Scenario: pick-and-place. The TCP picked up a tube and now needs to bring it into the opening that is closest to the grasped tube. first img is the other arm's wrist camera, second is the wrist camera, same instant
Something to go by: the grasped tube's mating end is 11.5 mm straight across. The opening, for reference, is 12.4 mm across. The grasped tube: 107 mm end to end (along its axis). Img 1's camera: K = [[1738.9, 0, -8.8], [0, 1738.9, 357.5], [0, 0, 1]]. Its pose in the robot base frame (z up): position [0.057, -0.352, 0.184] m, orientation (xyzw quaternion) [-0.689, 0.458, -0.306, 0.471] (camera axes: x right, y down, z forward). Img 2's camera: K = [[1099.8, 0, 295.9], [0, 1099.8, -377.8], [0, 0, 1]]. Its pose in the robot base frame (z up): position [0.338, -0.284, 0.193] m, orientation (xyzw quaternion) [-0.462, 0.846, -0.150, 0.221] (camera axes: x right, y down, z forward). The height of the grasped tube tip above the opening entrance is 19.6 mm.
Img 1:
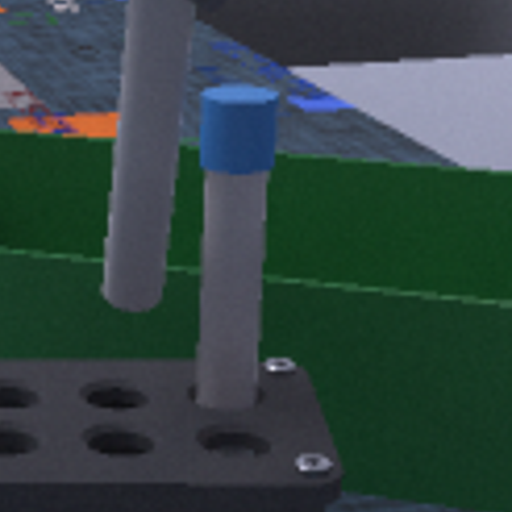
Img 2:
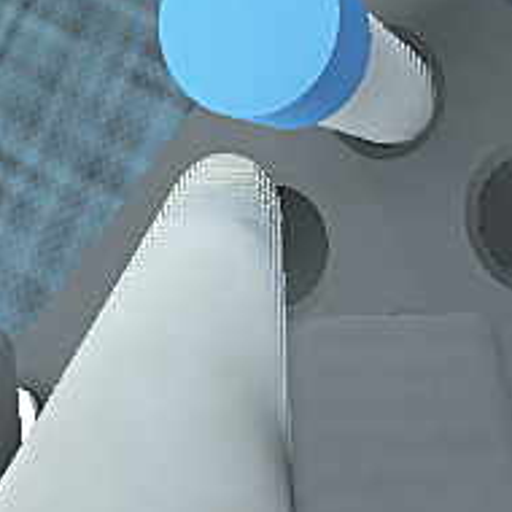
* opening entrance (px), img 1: [117, 393]
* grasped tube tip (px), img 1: [132, 295]
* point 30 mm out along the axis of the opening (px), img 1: [120, 246]
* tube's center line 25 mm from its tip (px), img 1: [143, 185]
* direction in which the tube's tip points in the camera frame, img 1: [-0.03, 0.78, 0.62]
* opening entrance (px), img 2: [273, 245]
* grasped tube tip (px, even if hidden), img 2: [224, 215]
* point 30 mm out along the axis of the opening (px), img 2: [190, 255]
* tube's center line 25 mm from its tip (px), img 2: [211, 267]
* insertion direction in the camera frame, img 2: [0.24, 0.46, 0.86]
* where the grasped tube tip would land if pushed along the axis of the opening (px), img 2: [273, 214]
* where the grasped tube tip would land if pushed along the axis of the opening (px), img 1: [129, 389]

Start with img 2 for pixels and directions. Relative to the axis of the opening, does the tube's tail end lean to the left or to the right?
right

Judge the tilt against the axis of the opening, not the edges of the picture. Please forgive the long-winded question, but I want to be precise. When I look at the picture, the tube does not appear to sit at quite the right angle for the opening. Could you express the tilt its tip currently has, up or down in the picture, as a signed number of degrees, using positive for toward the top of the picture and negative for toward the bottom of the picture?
+8°

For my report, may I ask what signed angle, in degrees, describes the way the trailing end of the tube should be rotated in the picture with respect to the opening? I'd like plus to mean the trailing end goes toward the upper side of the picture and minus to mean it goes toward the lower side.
+8°

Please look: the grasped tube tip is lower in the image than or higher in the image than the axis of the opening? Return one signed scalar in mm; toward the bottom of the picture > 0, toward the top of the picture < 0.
-3

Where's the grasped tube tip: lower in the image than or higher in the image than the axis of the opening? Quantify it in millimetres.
3 mm higher

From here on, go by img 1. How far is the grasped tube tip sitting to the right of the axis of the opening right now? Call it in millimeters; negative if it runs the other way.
2

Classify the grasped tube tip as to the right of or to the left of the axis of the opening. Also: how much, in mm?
2 mm right

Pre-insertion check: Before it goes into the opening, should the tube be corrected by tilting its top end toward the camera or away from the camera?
Its top end should be tilted 16° away from the camera.
